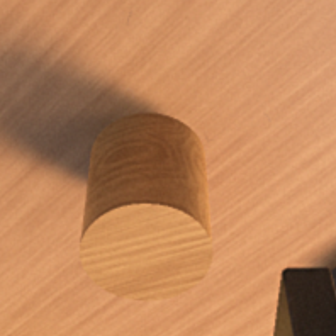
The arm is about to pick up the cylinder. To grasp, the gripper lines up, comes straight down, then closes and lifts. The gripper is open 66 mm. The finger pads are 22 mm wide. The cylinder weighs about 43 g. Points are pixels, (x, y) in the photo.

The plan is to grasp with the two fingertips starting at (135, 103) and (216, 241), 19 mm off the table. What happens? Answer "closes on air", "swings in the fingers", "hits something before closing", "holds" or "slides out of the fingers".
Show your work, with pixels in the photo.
Way in: clear.
The fingers overlap it by 31 mm from their tips.
Width at the pads: 42 mm
Once gripped, the pads press on it about 10° from head-on.
Weight: about 43 g
Center of mass: (147, 204), 13 mm horizontally from the middle of where it's gripped
The pads can hold that.
Answer: holds
